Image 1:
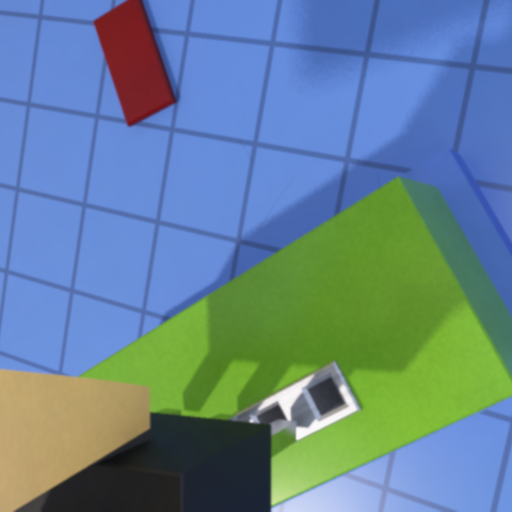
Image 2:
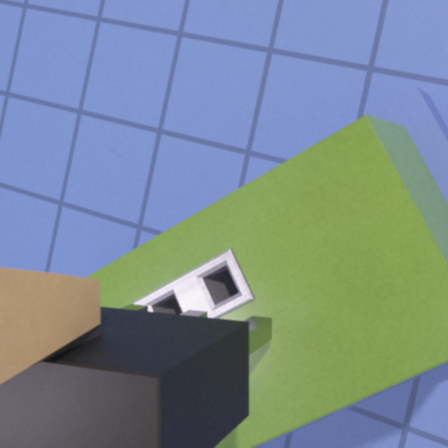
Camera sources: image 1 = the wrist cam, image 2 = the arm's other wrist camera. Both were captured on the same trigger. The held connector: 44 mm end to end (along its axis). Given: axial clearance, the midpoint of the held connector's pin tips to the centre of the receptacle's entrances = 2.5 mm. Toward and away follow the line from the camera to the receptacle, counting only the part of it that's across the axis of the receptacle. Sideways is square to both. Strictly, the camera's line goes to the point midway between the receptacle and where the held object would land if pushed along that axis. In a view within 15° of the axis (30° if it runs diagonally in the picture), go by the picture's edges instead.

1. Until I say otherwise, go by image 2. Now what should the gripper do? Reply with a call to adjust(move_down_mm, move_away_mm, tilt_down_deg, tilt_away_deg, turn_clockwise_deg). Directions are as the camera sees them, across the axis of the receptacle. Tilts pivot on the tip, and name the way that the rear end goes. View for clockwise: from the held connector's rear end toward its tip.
adjust(-3.2, 7.2, -2, -1, -29)
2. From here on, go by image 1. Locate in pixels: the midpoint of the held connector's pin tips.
(228, 424)
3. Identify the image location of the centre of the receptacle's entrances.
(272, 424)
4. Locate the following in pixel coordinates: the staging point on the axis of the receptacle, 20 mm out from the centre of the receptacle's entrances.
(218, 459)
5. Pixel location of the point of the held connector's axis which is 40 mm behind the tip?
(78, 497)
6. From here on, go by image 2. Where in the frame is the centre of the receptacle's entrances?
(166, 313)
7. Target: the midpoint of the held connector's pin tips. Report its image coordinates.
(198, 320)
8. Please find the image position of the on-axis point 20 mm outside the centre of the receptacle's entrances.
(101, 338)
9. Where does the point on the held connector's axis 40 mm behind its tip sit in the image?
(45, 399)
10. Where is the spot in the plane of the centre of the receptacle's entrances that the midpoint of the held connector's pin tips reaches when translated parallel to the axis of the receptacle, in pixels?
(204, 318)
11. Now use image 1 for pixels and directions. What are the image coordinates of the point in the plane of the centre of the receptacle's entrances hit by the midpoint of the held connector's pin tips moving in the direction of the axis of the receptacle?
(234, 420)
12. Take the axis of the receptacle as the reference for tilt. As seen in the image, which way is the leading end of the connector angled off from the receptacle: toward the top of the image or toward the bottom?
bottom
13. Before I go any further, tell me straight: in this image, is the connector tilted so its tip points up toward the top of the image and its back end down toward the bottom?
No
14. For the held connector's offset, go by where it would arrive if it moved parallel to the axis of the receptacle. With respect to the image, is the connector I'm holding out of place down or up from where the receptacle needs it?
up
